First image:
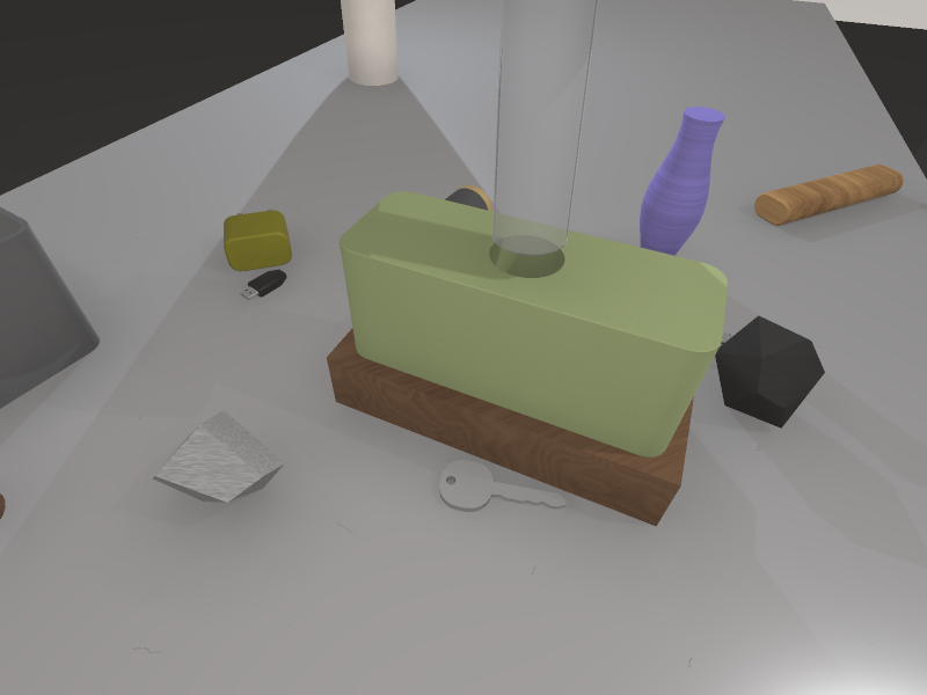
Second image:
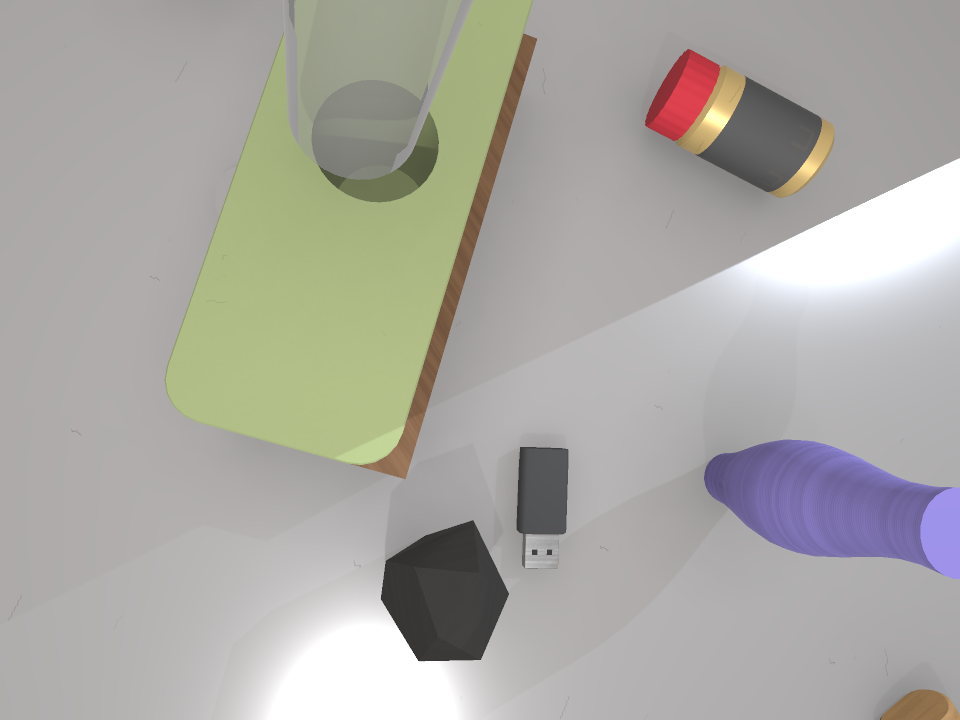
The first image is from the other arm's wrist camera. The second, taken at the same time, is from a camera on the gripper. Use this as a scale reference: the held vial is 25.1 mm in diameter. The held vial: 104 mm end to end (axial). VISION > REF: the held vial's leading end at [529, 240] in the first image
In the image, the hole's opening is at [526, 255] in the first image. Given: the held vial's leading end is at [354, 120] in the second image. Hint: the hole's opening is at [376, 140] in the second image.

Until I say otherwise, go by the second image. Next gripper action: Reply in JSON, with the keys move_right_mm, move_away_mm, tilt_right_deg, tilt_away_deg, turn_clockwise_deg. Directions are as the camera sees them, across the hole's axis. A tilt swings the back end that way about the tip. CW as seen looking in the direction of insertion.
{"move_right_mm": 3.9, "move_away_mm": -0.4, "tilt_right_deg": -9, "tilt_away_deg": -2, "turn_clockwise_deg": 0}

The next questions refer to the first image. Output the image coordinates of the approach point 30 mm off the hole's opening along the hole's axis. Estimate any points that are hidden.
[537, 176]

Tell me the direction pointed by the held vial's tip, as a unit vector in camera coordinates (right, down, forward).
[0.01, 0.82, 0.57]

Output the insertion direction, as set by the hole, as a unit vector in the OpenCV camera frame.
[-0.02, 0.72, 0.69]

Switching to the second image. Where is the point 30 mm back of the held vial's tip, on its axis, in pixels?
[371, 20]

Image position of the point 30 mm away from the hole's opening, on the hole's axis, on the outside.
[371, 60]

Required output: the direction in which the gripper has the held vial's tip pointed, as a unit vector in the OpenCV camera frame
[-0.29, 0.11, 0.95]

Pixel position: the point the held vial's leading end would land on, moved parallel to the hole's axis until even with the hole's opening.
[357, 139]

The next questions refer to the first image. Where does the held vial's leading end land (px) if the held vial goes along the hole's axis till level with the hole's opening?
[526, 261]

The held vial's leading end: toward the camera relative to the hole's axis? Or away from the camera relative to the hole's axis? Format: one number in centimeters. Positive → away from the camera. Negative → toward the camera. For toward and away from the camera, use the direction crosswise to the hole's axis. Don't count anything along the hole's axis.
-0.4

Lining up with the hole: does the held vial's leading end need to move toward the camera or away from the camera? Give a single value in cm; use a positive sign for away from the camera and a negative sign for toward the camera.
0.4

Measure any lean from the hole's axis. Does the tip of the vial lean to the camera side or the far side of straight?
It leans to the camera side, by 8°.
